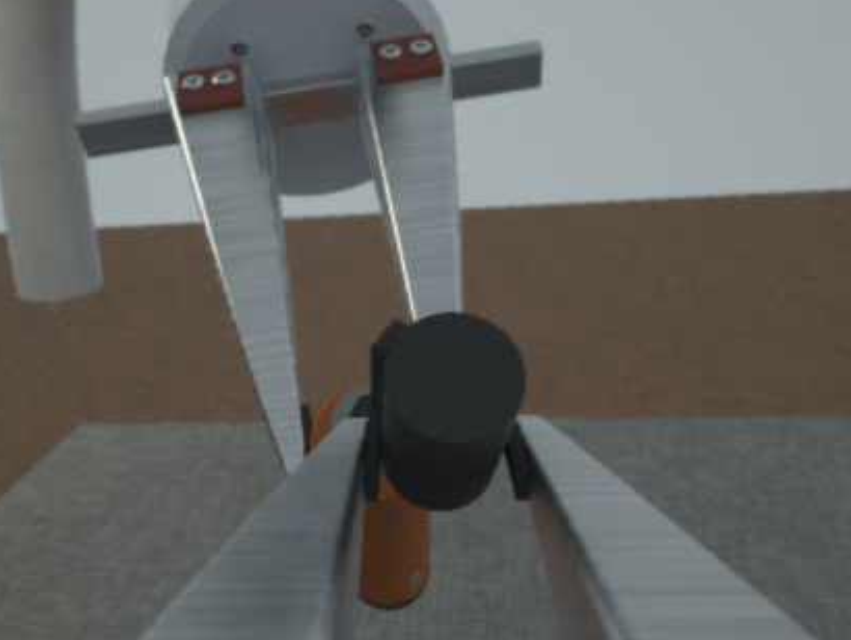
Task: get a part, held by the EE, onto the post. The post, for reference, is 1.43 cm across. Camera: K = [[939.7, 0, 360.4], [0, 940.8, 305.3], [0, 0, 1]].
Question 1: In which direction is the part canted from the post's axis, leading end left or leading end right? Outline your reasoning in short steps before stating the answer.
Leading end at x=438, y=455
20 mm back along its center line: x=448, y=405
If it were straight, that would be at x=441, y=403
The difference has a component of 7.4 px right
At about 7.7 px/mm, that's 7.4 / 7.7 = 1.0 mm
Its tail end leans asin(1.0 / 20) = 3° that way, so its leading end points left
=> Left
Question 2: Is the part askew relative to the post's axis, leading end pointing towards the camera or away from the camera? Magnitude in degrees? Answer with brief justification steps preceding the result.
Leading end at x=438, y=455
20 mm back along its center line: x=448, y=405
If it were straight, that would be at x=441, y=403
The difference has a component of 2.0 px towards the camera
At about 7.16 px/mm, that's 2.0 / 7.16 = 0.3 mm
Its tail end leans asin(0.3 / 20) = 1° that way, so its leading end points away from the camera
=> Away, 1°
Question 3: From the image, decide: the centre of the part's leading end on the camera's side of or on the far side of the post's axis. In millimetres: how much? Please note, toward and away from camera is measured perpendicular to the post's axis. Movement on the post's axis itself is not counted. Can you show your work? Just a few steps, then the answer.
Leading end at x=438, y=455, post at x=367, y=406
Gap along the axis ≈ 8.5 mm
Pushed straight on, it lands at x=437, y=473
Its miss has a component of 69.8 px towards the camera
Scale that way ≈ 5.92 px/mm
Offset = 69.8 / 5.92 = 11.8 mm
=> Camera's side, 11.8 mm
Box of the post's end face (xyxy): [354, 394, 380, 418]
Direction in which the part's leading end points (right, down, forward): [0.01, 0.46, 0.89]
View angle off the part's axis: 19°
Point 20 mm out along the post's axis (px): x=361, y=353
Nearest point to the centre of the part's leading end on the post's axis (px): x=365, y=385
